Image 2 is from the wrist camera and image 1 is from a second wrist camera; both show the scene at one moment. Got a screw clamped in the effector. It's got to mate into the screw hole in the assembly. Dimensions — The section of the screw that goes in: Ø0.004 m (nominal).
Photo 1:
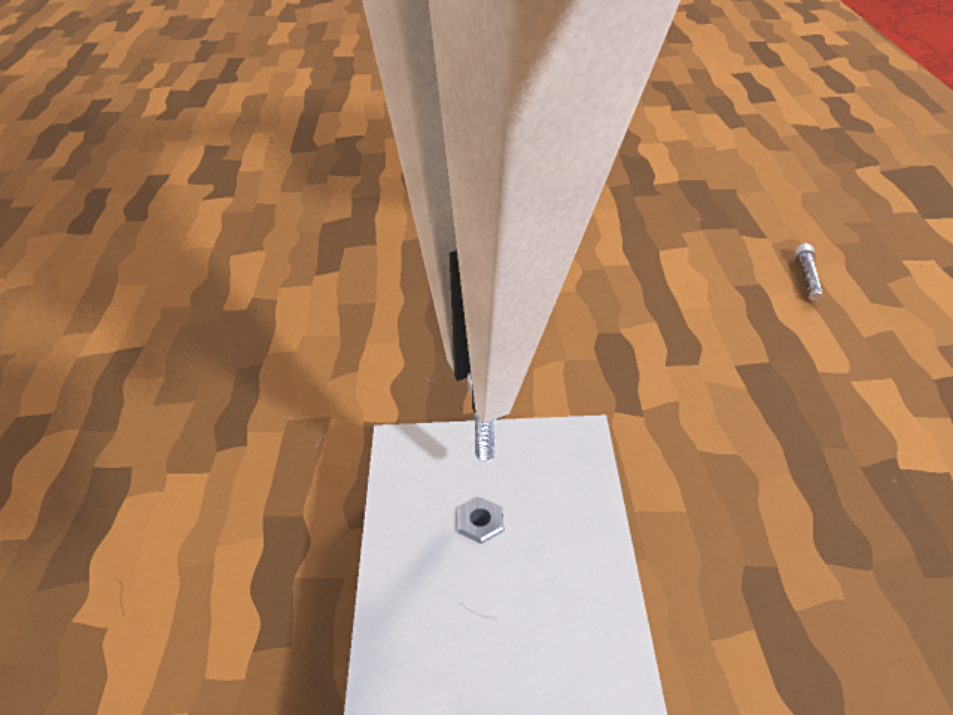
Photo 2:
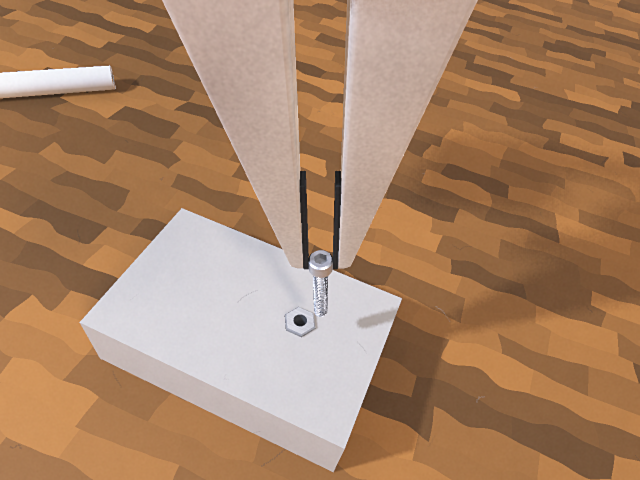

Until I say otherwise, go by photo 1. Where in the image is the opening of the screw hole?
[480, 517]

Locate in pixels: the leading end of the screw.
[485, 453]

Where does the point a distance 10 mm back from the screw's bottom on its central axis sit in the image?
[485, 424]

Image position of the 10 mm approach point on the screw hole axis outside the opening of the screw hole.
[478, 488]

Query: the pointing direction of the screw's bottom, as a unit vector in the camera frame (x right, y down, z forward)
[0.00, 0.63, 0.77]

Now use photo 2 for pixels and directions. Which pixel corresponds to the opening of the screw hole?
[300, 320]

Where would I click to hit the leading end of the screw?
[320, 311]

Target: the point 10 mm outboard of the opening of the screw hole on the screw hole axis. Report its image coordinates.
[302, 303]

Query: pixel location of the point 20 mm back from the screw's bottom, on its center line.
[320, 269]

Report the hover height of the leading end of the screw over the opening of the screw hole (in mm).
12 mm

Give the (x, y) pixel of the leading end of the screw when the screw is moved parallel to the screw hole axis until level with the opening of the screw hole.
[316, 332]

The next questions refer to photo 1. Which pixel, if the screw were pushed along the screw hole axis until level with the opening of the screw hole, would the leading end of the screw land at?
[487, 491]

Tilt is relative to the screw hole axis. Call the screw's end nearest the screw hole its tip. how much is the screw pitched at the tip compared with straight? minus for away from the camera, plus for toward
-5.9°

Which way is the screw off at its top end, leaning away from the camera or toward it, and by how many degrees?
Toward the camera, 5.9°

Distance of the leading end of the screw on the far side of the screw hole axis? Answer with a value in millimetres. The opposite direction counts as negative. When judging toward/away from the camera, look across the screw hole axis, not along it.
+6

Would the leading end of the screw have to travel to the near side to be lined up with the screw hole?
yes

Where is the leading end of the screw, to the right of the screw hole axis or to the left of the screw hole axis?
right

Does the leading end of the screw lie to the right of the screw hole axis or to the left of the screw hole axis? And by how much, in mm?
right, 2 mm
